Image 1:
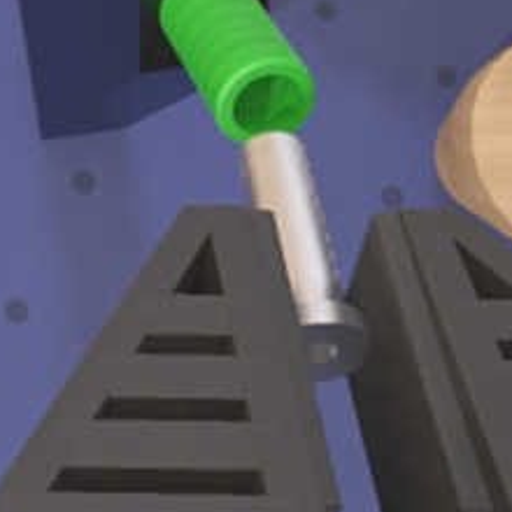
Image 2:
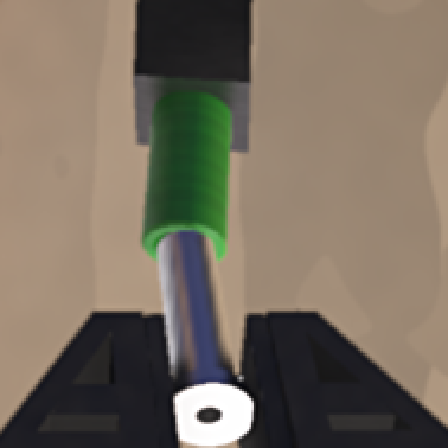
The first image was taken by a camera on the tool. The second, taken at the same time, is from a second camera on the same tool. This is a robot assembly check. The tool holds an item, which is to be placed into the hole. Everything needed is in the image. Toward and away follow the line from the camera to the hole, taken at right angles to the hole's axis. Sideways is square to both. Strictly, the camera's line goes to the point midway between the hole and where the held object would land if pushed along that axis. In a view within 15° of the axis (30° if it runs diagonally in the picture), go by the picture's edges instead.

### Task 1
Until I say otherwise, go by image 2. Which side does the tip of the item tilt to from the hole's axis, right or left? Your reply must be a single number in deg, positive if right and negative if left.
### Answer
-9
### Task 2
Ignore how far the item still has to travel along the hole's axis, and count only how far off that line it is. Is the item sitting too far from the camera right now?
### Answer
No
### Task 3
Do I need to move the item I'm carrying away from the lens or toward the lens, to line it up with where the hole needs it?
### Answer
I need to move it away from the lens.
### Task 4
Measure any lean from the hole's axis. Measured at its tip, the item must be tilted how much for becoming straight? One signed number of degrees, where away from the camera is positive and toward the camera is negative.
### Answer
-13°
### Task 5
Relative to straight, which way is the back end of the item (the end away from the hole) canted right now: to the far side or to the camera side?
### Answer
Camera side
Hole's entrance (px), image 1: x=267, y=104
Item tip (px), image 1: x=271, y=155
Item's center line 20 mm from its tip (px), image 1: x=316, y=345
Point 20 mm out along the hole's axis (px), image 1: x=358, y=244
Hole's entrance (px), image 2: x=183, y=248
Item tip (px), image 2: x=185, y=250
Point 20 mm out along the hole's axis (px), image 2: x=172, y=424
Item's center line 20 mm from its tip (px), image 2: x=208, y=408
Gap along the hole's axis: 2.6 mm
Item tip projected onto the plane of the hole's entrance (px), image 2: x=187, y=229
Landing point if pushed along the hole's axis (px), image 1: x=261, y=139
